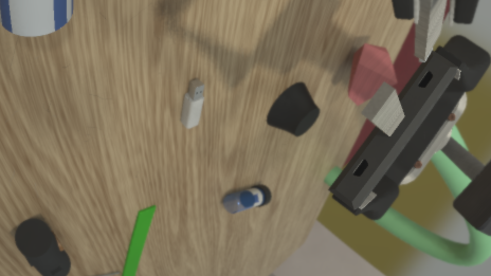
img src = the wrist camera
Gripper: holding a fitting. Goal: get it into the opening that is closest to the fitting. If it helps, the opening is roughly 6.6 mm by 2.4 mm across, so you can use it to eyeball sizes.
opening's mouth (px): (425, 79)
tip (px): (426, 54)
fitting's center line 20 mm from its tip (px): (429, 28)
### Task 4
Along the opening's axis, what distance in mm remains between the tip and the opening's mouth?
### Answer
Can't tell exactly from nearly end-on: about 23 to 38 mm. A look from the side would settle it.
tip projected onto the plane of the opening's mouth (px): (425, 76)
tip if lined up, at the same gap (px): (426, 58)
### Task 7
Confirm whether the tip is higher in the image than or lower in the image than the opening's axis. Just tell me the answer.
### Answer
higher
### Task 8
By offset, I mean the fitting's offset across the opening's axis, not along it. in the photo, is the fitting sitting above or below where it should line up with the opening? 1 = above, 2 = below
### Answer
1
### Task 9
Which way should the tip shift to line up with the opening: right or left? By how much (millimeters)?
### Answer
0 mm
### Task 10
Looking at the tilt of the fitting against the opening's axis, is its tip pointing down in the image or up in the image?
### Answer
down
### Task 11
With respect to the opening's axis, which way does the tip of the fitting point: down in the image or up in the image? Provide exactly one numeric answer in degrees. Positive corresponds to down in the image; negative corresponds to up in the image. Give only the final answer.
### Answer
3
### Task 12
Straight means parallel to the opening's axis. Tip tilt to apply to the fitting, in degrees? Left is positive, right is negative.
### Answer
-2°
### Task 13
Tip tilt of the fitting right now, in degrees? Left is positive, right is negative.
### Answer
+2°
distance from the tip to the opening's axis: 1 mm
